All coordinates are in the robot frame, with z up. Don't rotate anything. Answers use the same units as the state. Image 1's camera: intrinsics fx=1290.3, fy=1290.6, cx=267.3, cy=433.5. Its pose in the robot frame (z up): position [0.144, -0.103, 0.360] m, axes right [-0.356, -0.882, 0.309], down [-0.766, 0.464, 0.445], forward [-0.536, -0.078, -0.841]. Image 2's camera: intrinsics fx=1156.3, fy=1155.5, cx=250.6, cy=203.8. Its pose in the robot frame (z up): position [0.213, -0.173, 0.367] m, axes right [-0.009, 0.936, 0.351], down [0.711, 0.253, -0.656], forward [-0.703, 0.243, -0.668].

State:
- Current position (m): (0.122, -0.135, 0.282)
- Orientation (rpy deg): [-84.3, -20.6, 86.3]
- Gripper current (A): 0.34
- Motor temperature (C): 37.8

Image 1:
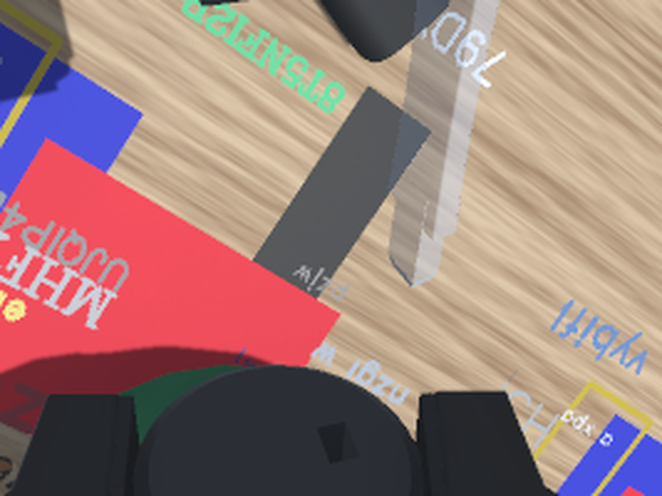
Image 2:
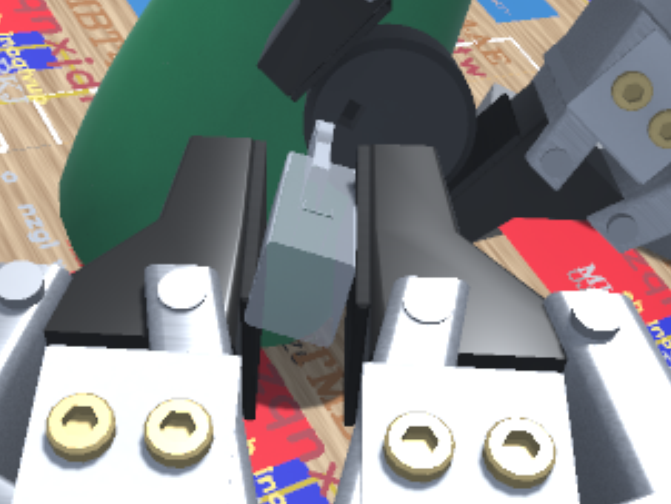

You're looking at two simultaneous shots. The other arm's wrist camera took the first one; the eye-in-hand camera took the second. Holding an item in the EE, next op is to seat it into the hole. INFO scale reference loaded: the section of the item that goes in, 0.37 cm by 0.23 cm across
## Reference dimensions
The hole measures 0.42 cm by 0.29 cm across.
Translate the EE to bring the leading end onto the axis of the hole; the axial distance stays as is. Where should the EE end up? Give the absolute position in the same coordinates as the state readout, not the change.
(0.123, -0.130, 0.282)
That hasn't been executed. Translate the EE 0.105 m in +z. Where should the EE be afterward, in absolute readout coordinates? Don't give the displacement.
(0.122, -0.135, 0.387)
